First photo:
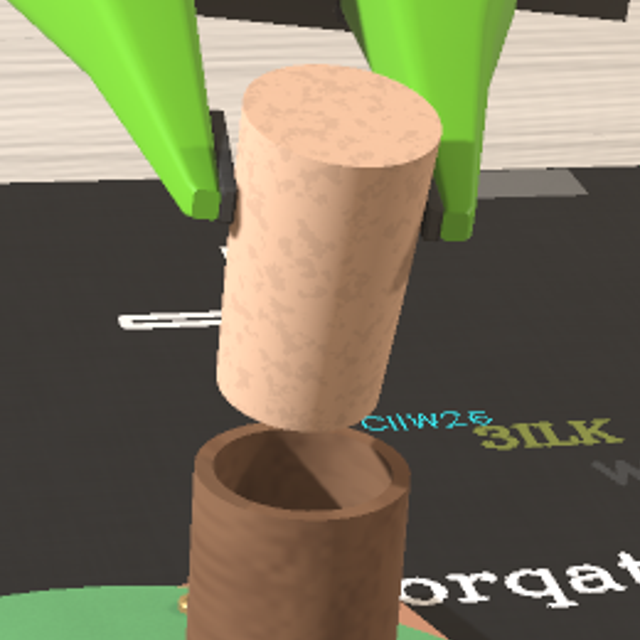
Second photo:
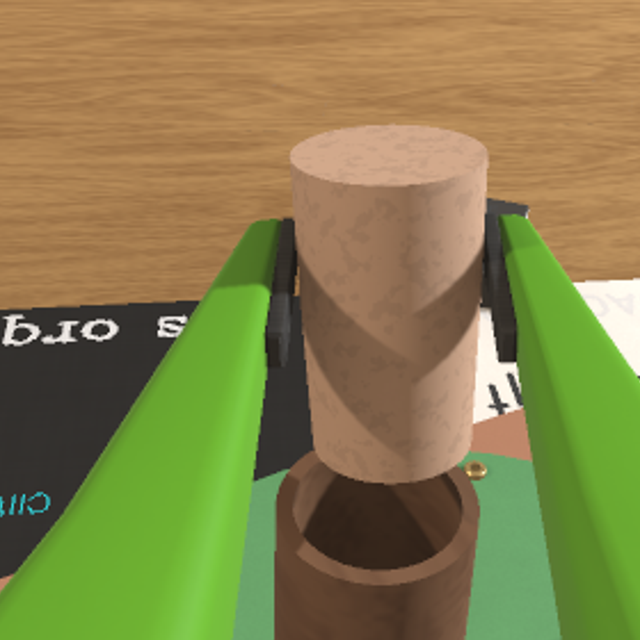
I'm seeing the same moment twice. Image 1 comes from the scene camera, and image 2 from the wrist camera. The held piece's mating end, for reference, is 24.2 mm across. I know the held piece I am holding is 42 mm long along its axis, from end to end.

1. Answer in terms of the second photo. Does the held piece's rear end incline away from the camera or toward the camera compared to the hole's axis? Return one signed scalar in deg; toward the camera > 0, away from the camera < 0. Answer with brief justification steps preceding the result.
If it were straight, the held piece would be seen about 49° from end-on
It's seen about 58° from end-on
Its rear end leans 58 - 49 = 9° away from the camera, so its bottom points toward the camera
Final answer: -9

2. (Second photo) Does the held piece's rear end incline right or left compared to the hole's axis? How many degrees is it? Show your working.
Bottom at (392, 437)
30 mm back along its center line: (390, 239)
If it were straight, that would be at (405, 257)
The difference has a component of 16.6 px left
At about 7.66 px/mm, that's 16.6 / 7.66 = 2.2 mm
Its rear end leans asin(2.2 / 30) = 4° that way, so its bottom points right
Final answer: left, 4 deg

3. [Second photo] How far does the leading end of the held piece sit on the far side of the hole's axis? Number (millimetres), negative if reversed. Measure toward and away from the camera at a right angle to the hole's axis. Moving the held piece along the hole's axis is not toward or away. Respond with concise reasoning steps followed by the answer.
The second photo: bottom at (392, 437), hole at (378, 503)
The first photo: bottom at (297, 383), hole at (302, 468)
Let g be the gap along the axis, d the offset away from the second photo's camera, and s the offset to the right in the second photo
s ≈ 1.4 mm
In the second photo it looks 9.0 mm out along the axis: 0.72 g + 0.7 d = 9.0
In the first photo it looks 11.5 mm out along the axis: 0.89 g - 0.46 d - 0.03 s = 11.5
Solving: g = 12.8 mm, d = -0.3 mm
Final answer: -0.3
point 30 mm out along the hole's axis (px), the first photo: (316, 268)
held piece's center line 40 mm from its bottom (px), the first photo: (340, 128)
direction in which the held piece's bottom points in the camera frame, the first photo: [-0.19, 0.80, 0.57]
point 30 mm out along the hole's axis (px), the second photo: (389, 336)
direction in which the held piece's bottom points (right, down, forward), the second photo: [0.00, 0.96, 0.29]
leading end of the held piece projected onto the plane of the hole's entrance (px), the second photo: (387, 506)
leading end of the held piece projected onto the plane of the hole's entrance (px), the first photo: (292, 467)
